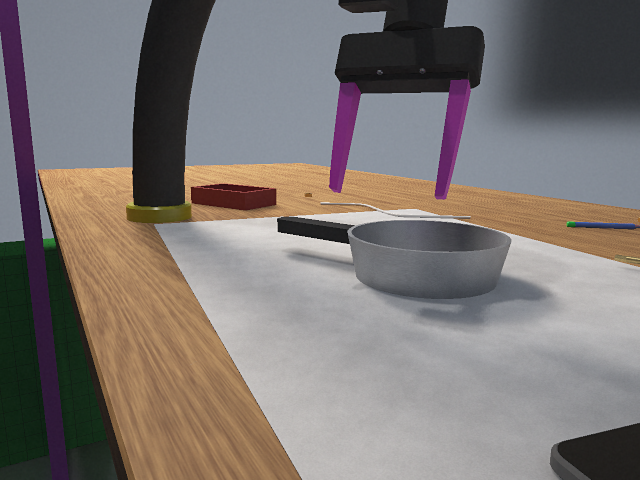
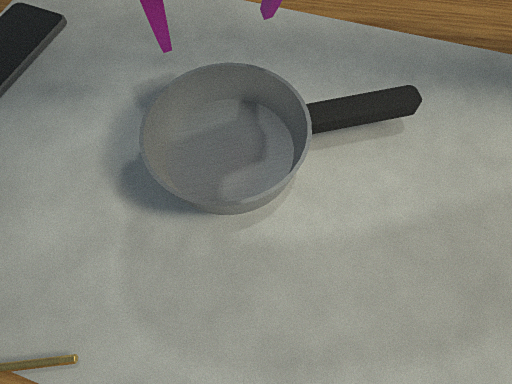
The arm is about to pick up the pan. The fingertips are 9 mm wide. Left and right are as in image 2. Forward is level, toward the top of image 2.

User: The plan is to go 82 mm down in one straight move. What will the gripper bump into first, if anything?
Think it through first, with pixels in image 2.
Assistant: Path of the gripper's tip: (217, 29) to (227, 99)
Height above the table: 79 mm to -3 mm
After 42 mm, a finger hits the pan at (175, 82).
Answer: The pan
